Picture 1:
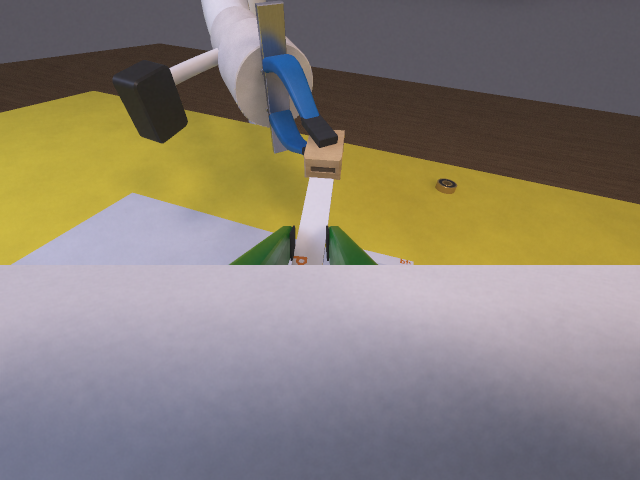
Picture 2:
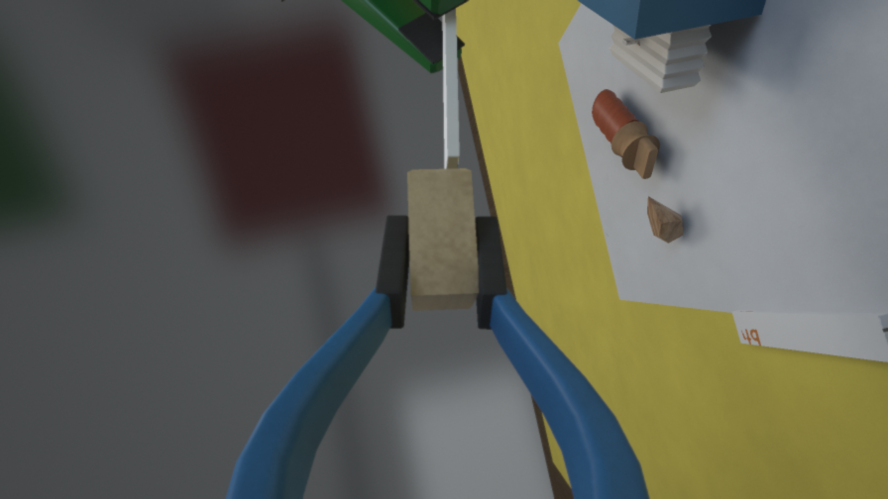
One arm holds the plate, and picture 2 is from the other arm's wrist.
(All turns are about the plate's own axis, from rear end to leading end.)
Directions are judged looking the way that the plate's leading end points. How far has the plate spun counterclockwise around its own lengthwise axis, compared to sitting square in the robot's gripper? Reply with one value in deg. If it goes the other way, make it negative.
0

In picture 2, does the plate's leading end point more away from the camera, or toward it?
Toward
